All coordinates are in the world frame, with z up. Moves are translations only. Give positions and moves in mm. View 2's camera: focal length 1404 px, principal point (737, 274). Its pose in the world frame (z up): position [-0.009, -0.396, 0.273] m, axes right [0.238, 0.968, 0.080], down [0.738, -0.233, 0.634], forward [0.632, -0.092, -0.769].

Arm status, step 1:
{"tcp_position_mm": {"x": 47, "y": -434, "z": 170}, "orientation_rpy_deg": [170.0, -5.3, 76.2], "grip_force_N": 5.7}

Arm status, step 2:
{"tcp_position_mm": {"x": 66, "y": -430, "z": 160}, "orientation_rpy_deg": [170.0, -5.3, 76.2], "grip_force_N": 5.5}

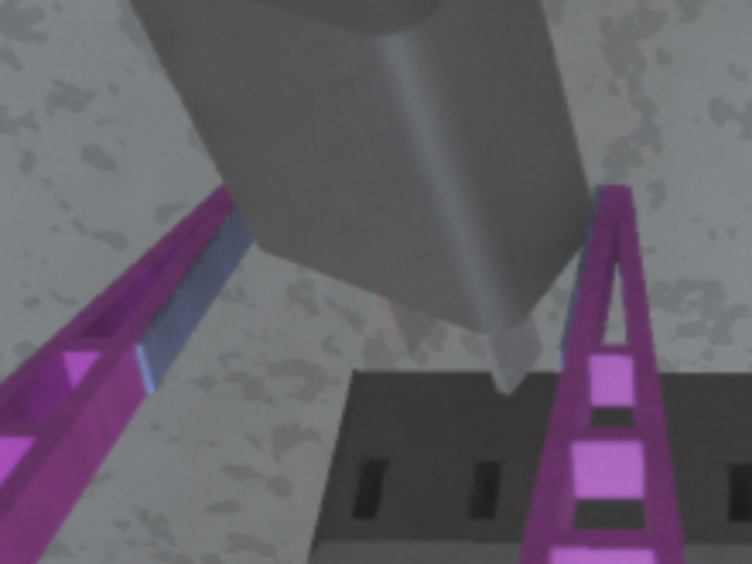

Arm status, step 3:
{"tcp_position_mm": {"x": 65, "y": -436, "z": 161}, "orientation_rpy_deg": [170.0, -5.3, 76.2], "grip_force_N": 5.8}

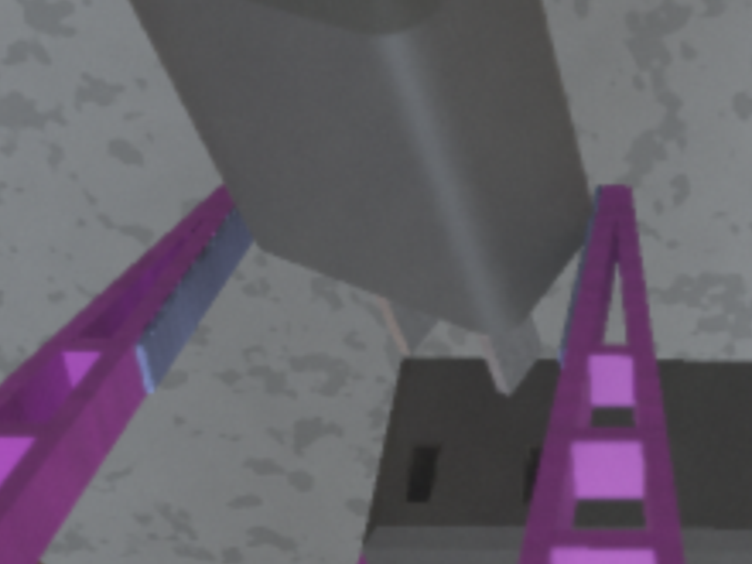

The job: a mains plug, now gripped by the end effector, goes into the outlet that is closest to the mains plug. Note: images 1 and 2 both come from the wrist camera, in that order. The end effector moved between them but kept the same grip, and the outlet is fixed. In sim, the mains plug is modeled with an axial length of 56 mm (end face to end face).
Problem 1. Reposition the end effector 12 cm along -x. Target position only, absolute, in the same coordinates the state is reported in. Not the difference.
{"x": -55, "y": -436, "z": 161}
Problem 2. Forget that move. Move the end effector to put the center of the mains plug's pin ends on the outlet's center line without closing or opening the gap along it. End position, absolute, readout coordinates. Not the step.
{"x": 66, "y": -437, "z": 166}
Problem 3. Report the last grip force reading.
5.8 N
